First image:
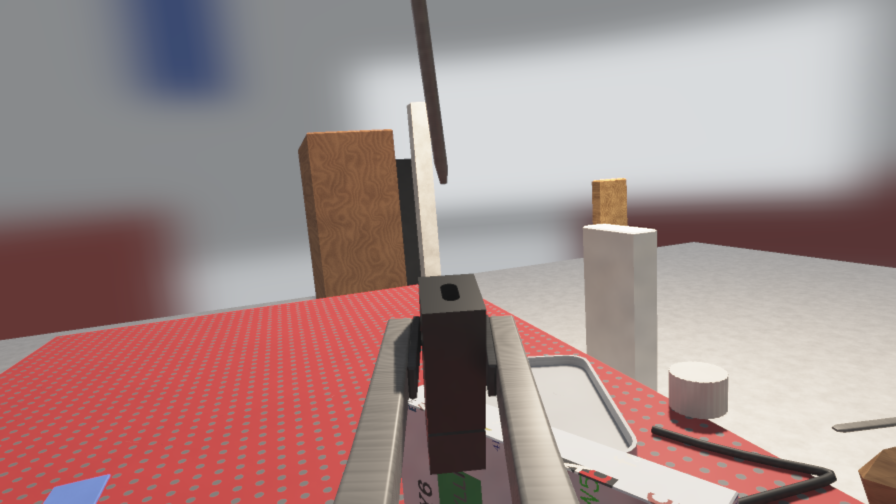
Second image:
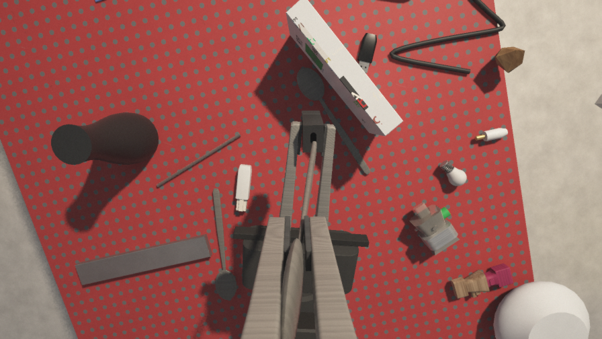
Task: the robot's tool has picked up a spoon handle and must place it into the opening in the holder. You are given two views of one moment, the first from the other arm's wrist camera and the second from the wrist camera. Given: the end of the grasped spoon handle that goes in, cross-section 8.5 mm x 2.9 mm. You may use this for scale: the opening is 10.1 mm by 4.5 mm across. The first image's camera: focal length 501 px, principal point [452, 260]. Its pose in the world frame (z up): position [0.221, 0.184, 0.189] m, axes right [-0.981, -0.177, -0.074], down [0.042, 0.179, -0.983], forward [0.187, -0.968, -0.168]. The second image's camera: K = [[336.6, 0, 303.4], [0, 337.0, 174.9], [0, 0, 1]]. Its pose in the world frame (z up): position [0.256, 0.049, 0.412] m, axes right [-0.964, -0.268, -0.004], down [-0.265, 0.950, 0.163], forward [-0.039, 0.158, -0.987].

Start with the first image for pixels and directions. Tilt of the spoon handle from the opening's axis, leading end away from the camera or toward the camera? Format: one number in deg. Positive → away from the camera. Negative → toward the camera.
+4.5

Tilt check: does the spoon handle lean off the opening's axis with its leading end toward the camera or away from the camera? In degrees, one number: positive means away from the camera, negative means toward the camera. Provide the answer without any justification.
+4.5

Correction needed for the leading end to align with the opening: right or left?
right

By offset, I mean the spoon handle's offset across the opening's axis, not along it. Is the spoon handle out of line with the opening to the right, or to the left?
left

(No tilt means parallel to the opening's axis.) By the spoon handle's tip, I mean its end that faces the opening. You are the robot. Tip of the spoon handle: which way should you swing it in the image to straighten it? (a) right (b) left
b

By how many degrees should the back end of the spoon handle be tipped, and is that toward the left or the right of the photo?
5.9°, toward the right.

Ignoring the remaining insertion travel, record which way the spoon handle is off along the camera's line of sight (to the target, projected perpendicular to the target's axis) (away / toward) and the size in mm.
Away, 4.2 mm

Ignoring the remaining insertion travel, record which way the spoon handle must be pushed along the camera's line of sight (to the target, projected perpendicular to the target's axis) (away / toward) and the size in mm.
Toward, 4.2 mm
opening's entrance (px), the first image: [449, 292]
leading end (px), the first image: [443, 181]
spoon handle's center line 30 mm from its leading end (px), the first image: [424, 48]
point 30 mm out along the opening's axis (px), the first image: [446, 176]
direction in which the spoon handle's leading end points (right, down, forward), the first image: [0.12, 0.88, 0.46]
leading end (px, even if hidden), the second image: [314, 144]
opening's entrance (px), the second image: [313, 139]
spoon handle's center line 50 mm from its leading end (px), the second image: [309, 179]
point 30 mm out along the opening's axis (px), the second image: [315, 152]
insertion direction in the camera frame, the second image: [-0.02, -0.39, 0.92]
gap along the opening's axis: 27.9 mm
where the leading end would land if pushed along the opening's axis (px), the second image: [312, 133]
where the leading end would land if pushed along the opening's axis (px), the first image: [446, 284]
